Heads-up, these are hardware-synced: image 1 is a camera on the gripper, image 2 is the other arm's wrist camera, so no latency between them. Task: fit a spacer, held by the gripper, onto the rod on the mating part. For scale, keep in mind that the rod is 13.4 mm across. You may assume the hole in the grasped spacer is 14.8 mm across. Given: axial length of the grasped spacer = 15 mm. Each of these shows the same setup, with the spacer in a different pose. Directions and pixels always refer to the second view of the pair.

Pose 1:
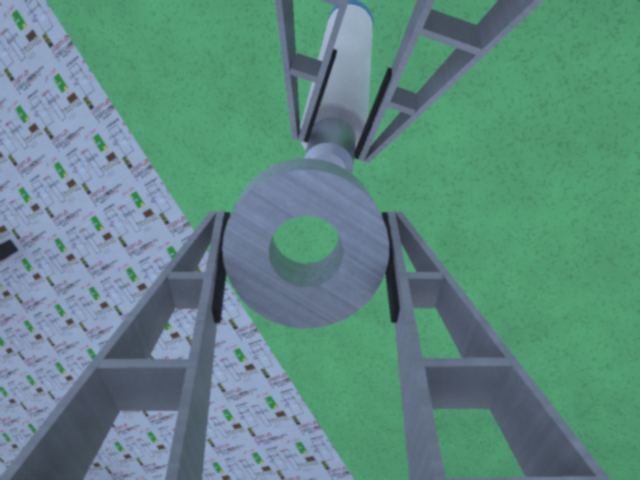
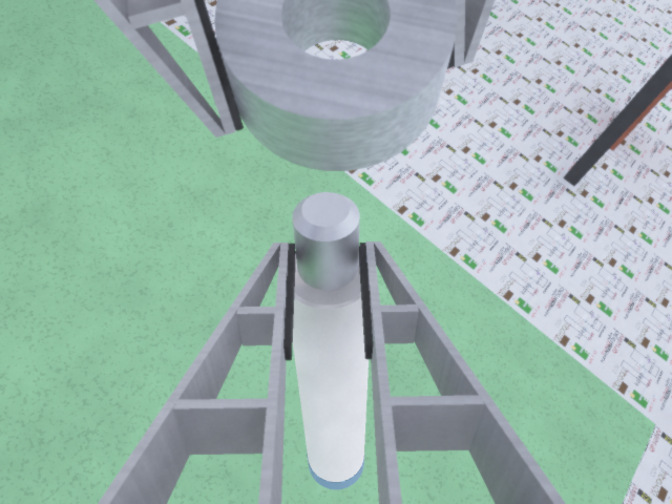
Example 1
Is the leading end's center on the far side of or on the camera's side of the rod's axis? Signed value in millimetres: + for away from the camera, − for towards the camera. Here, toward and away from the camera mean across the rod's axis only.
-0.2
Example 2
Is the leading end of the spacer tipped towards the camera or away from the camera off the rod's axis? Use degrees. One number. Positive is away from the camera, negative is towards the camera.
21
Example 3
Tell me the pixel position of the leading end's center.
(336, 78)
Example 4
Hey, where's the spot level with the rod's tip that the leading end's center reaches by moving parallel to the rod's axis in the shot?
(339, 209)

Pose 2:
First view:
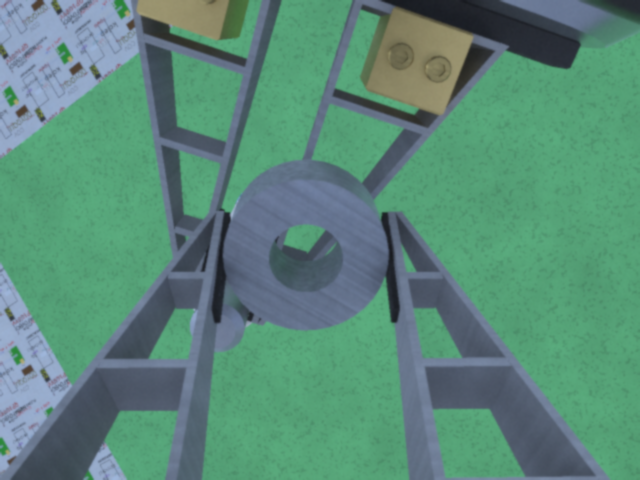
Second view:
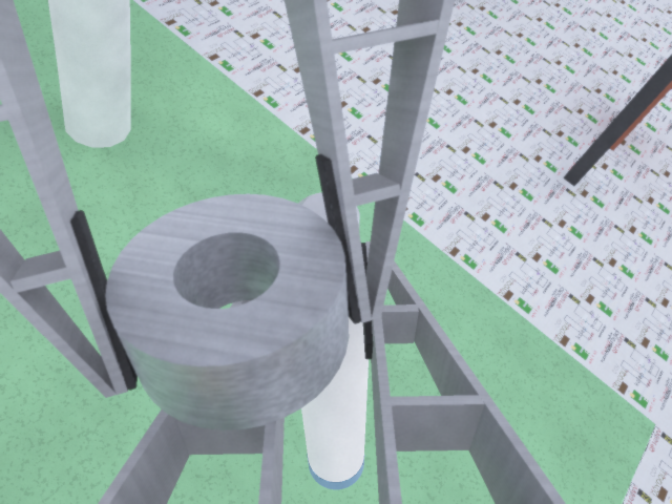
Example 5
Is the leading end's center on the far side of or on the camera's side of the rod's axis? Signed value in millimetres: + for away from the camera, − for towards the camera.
-30.4
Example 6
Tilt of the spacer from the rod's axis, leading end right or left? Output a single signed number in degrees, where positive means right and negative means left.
1
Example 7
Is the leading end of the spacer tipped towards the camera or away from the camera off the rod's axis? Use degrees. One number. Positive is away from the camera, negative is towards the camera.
-6
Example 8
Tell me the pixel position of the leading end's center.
(243, 335)
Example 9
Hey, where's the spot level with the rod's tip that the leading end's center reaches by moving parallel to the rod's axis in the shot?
(247, 353)

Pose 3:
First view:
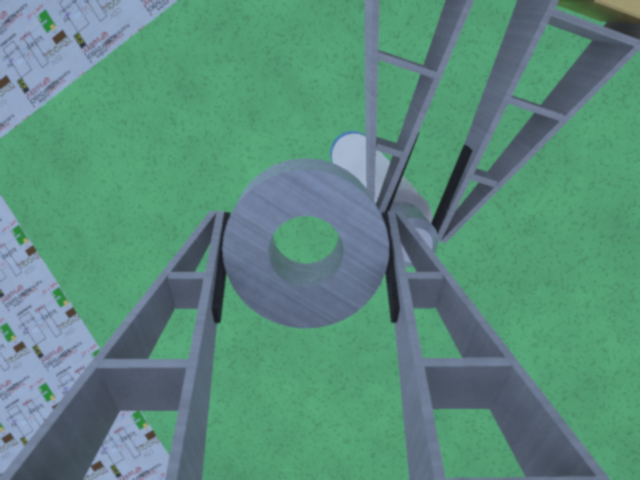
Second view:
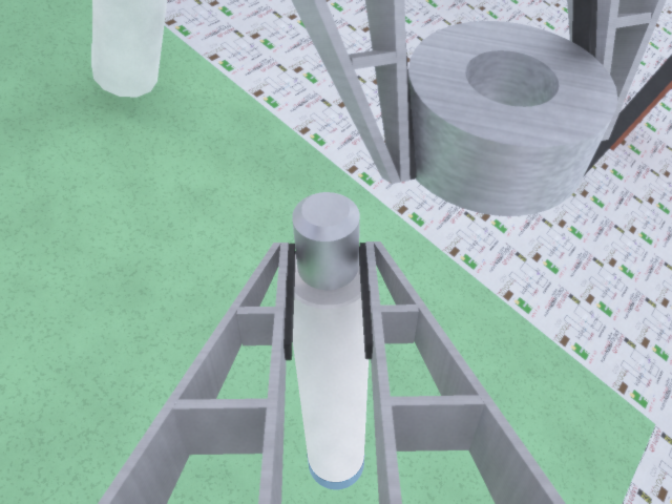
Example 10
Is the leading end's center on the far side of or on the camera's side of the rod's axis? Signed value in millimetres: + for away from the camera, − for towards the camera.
4.4
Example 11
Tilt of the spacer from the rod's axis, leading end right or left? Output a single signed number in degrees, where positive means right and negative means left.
-4
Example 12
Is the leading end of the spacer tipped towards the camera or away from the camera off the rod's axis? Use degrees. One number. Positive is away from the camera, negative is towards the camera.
1
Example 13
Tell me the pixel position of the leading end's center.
(489, 148)
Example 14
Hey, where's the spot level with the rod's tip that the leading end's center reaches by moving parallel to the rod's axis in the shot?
(476, 205)

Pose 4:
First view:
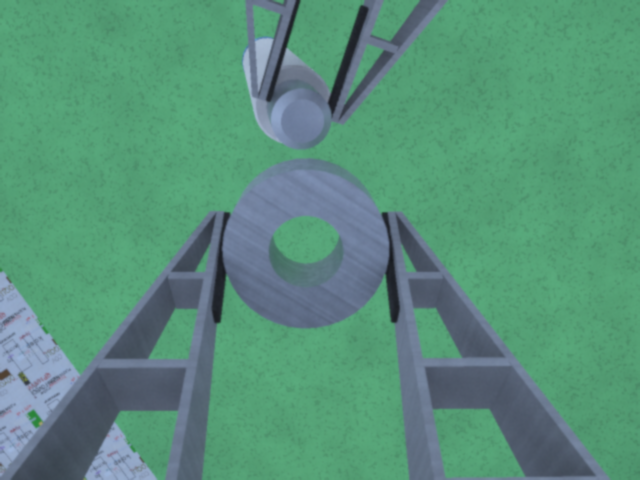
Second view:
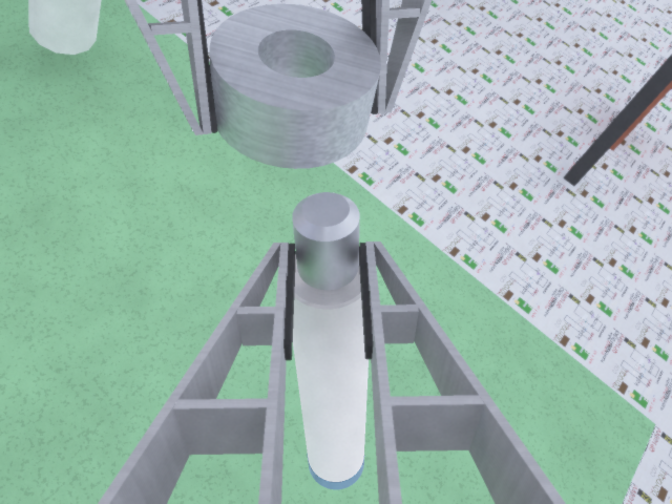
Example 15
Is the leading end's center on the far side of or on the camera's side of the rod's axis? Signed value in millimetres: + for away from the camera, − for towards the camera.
22.5
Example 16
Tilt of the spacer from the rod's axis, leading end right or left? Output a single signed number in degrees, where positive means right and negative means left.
-8
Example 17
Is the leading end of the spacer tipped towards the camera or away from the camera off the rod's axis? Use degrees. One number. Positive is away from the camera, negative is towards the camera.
4
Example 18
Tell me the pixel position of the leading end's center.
(290, 113)
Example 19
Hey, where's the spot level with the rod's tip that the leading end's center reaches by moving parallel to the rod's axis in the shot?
(293, 137)

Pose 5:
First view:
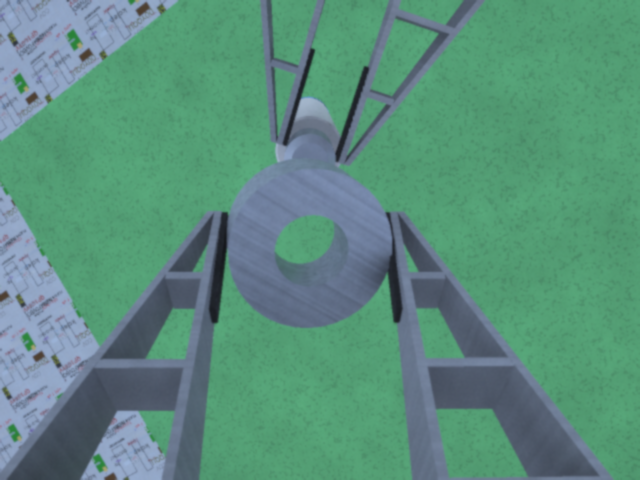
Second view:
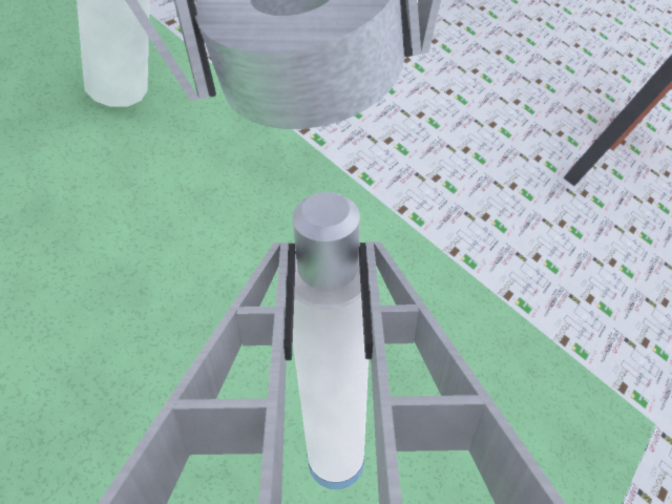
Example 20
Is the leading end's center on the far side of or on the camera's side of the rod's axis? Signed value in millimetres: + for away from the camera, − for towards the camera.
12.1
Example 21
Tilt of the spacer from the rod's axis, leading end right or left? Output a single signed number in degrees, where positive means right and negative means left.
8
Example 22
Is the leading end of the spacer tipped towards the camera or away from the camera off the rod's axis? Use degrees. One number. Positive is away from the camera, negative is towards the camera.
3
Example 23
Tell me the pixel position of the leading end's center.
(311, 67)
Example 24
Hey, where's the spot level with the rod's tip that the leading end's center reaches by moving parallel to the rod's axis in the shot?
(317, 167)
